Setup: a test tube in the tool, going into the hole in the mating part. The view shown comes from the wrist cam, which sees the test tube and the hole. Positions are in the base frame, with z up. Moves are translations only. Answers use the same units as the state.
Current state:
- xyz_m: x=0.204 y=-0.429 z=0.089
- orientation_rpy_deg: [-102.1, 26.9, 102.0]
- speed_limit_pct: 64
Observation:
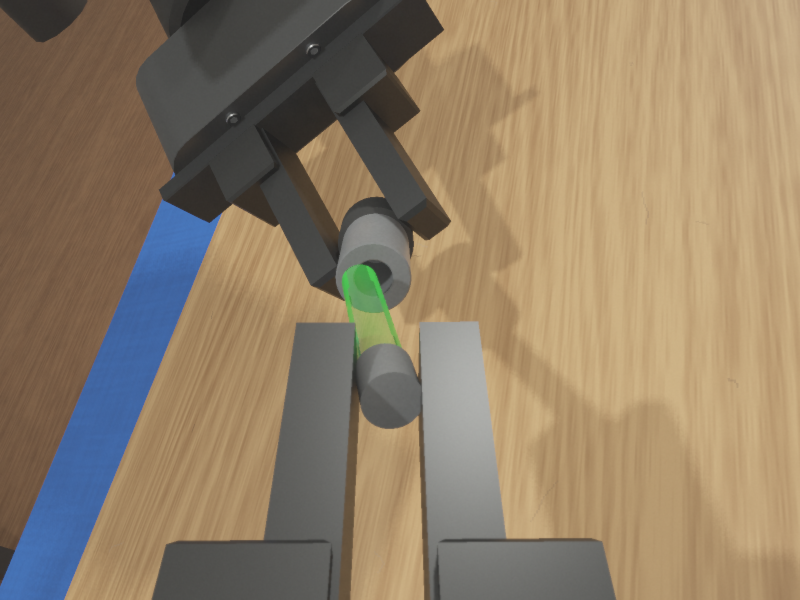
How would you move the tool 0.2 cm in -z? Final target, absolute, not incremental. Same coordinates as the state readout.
x=0.204 y=-0.429 z=0.087
